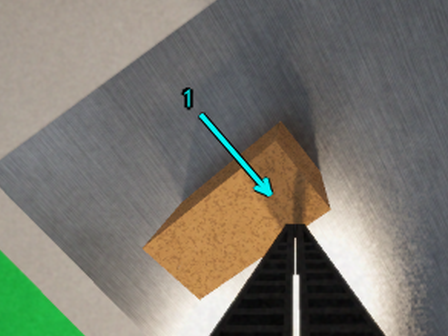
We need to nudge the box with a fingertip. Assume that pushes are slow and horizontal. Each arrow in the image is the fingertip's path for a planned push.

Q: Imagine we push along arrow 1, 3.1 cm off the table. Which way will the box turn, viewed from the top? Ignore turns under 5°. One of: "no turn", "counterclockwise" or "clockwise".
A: clockwise
